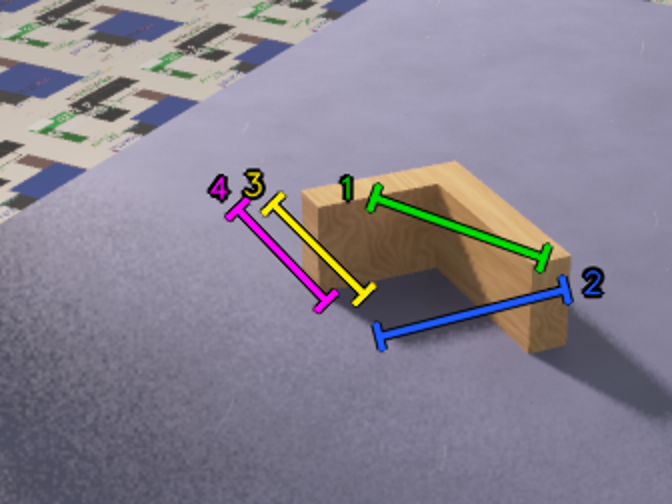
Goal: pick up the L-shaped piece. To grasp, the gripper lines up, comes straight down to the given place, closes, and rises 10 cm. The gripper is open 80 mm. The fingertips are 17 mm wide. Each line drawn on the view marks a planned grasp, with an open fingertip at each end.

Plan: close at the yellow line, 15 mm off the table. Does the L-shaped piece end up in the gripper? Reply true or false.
true
